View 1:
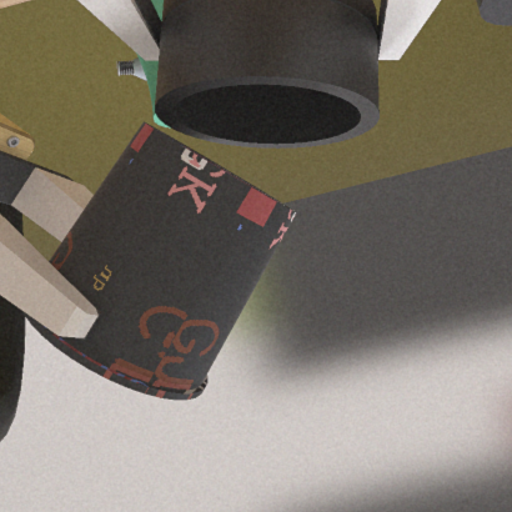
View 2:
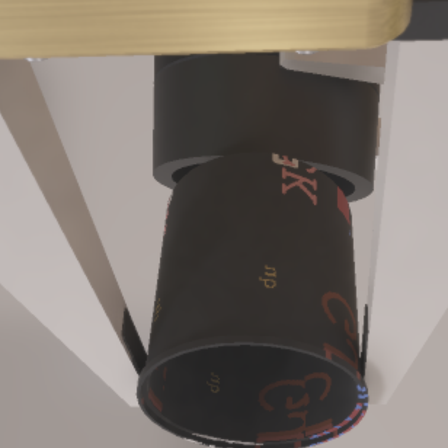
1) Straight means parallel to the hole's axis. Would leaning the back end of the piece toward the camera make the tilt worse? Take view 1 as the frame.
No
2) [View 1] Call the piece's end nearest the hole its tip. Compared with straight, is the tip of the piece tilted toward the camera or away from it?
The tip is tilted 14° toward the camera.
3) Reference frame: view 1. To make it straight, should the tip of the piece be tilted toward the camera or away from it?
The tip should be tilted 14° away from the camera.
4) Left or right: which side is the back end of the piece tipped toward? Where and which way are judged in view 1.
Left
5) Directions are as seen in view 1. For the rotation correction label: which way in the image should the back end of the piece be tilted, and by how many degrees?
Right, 29°
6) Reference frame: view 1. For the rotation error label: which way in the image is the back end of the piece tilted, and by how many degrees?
Left, 29°
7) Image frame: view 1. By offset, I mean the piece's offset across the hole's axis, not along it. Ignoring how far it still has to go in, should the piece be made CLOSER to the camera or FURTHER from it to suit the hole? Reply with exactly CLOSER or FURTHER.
CLOSER
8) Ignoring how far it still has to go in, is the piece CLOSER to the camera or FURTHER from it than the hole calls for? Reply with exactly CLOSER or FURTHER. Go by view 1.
FURTHER
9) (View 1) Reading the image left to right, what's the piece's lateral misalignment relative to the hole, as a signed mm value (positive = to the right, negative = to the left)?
-14 mm
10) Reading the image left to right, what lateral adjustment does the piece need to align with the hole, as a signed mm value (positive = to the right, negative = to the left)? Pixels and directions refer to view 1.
+14 mm
